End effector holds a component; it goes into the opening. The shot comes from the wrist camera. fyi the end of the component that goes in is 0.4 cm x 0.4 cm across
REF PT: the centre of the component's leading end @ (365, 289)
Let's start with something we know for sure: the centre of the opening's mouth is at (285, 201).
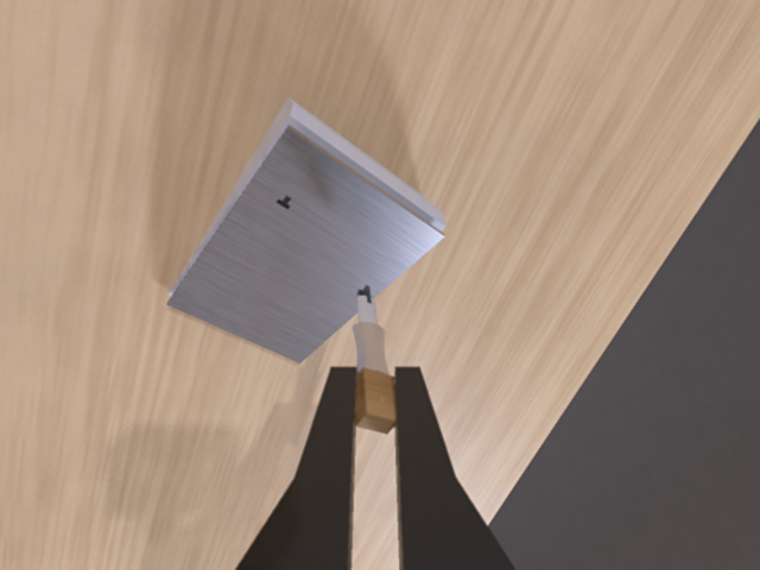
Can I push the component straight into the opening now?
No. Tilt the component's tail end 3.4° left and 5.7° away from the camera, pivoting on its tip. Turn it 9.7° clockwise, as seen from its tail end. Move the component 29.2 mm left and 17.0 mm toward the camera. Then push it straight in.
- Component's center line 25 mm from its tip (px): (370, 344)
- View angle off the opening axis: 34.9°
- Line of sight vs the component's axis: 39.3°
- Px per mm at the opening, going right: 3.1
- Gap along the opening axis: 18.5 mm
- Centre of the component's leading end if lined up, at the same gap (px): (276, 236)
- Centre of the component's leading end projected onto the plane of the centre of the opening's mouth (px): (365, 253)
